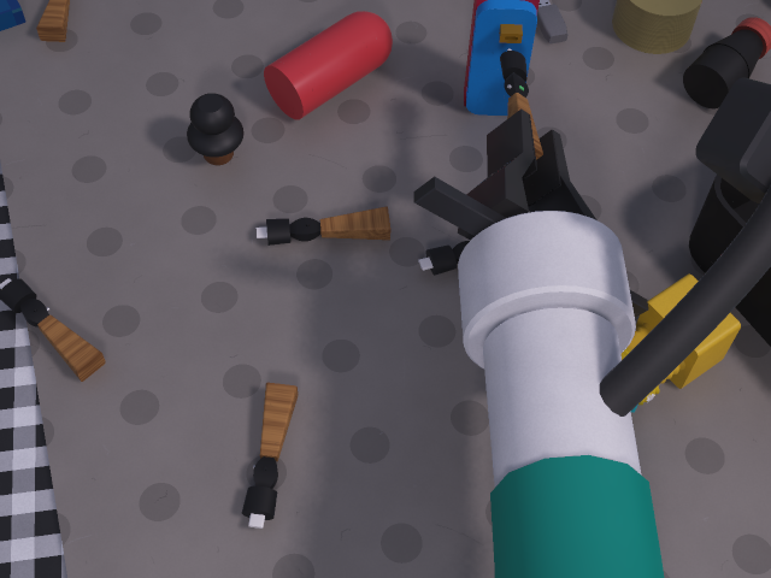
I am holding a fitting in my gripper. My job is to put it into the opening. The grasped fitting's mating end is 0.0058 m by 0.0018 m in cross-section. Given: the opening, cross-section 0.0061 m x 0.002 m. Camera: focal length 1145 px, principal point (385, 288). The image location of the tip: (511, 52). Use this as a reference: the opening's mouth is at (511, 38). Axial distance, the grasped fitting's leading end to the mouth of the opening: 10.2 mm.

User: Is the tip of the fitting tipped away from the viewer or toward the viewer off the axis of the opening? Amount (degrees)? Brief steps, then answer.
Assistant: Tip at (511, 52)
30 mm back along its center line: (518, 100)
If it were straight, that would be at (514, 104)
The difference has a component of 2.7 px toward the viewer
At about 1.57 px/mm, that's 2.7 / 1.57 = 1.7 mm
Its tail end leans asin(1.7 / 30) = 3° that way, so its tip points away from the viewer
So: 3° away
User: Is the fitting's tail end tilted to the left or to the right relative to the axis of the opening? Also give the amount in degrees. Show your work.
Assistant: Tip at (511, 52)
30 mm back along its center line: (518, 100)
If it were straight, that would be at (514, 104)
The difference has a component of 3.9 px to the right
At about 2.37 px/mm, that's 3.9 / 2.37 = 1.6 mm
Its tail end leans asin(1.6 / 30) = 3° that way, so its tip points to the left
So: 3° right
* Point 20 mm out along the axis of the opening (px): (512, 71)
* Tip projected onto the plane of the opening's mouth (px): (511, 35)
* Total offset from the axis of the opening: 1.8 mm
